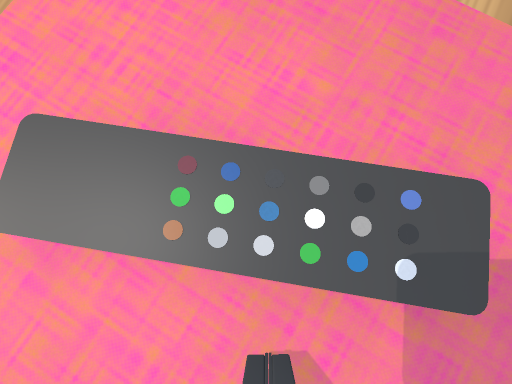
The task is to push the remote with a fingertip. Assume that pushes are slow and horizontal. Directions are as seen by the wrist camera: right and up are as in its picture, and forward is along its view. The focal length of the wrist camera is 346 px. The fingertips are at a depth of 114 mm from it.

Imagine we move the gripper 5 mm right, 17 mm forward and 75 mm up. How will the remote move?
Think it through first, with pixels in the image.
The push goes from (268, 365) to (280, 145).
In the image, it goes mostly up.
The center of mass is at (237, 210).
The push's line passes right of the center of mass.
Pushing up, right of the center of mass, turns it counterclockwise.
Answer: It slides, and turns counterclockwise by about 30° (seen from above).

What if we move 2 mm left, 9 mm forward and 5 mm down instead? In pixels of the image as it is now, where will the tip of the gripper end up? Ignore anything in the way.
(262, 366)

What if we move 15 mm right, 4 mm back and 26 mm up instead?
(314, 289)
